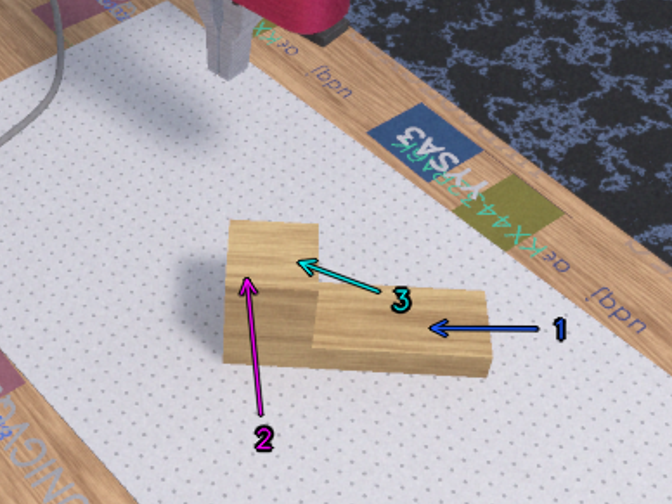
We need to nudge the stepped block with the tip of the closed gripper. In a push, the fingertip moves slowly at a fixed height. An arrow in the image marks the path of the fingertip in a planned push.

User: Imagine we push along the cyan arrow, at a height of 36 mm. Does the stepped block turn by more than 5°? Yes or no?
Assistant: Yes
